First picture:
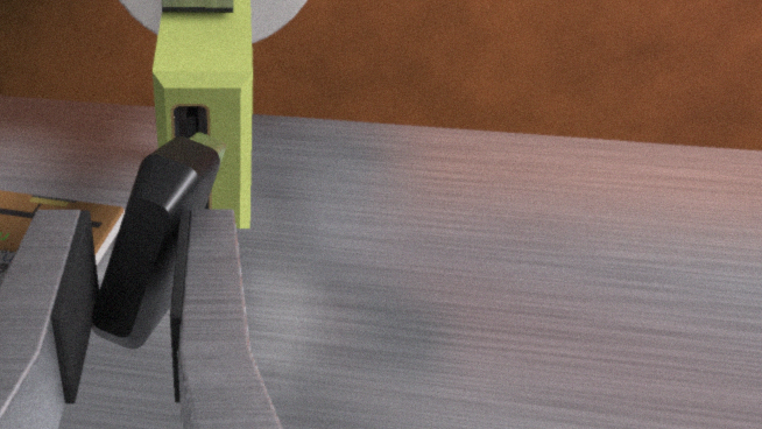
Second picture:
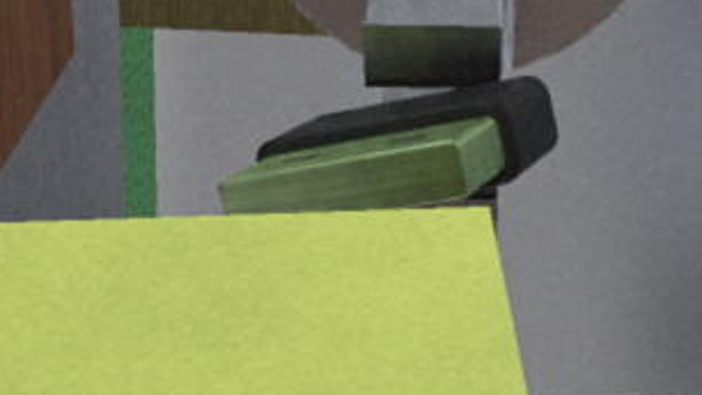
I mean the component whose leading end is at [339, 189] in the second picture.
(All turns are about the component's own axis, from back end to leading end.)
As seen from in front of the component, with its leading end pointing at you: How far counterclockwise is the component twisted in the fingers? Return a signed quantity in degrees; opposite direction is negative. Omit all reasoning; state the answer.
19.1
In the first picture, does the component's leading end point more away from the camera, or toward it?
away
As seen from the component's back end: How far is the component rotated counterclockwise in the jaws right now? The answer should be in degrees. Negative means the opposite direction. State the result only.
-19.1
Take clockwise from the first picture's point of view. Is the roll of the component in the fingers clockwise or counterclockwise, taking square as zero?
clockwise
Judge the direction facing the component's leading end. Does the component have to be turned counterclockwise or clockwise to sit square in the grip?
clockwise
